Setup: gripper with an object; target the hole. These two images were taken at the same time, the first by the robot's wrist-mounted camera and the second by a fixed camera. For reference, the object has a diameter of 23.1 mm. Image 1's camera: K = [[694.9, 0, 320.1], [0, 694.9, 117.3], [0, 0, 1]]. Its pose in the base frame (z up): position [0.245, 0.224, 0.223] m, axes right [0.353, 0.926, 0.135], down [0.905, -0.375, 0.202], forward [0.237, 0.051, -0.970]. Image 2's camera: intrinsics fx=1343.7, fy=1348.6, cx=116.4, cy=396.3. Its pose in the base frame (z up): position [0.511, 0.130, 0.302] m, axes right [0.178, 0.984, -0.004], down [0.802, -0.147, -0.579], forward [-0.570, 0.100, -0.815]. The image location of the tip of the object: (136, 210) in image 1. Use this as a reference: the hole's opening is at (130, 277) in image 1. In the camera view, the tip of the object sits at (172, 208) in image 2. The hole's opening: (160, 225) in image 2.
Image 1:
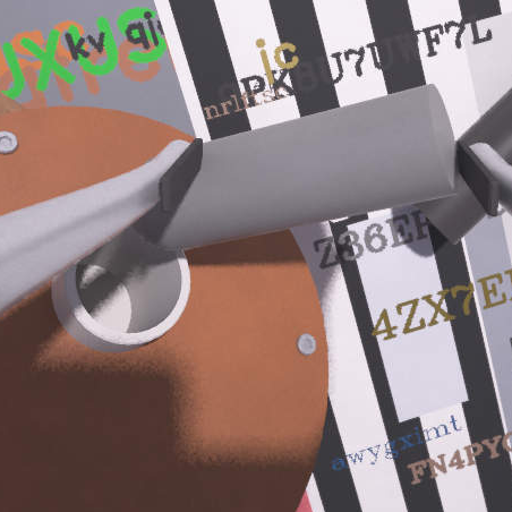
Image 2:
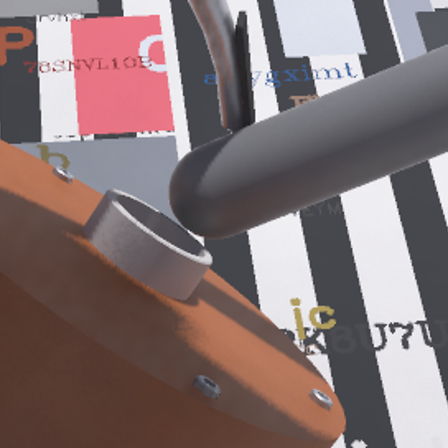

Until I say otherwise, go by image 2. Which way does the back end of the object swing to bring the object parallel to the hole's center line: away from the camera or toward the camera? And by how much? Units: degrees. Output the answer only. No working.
1 degree away

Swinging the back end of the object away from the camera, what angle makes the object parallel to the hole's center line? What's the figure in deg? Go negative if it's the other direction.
1

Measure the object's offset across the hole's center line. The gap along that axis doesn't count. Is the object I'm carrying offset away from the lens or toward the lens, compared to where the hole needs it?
It's offset away from the lens.

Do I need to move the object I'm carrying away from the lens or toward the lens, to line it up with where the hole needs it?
I need to move it toward the lens.

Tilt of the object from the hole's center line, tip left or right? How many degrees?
34 degrees left

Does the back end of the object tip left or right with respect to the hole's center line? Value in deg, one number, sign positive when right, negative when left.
34
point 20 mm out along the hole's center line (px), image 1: (163, 253)
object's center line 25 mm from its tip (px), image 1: (228, 188)
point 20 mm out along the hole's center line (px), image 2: (209, 153)
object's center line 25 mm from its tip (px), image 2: (268, 170)
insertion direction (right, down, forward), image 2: [-0.54, 0.78, 0.30]
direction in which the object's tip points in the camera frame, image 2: [-0.91, 0.33, 0.24]
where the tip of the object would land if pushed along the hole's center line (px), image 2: (167, 216)
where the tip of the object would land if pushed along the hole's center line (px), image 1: (133, 213)
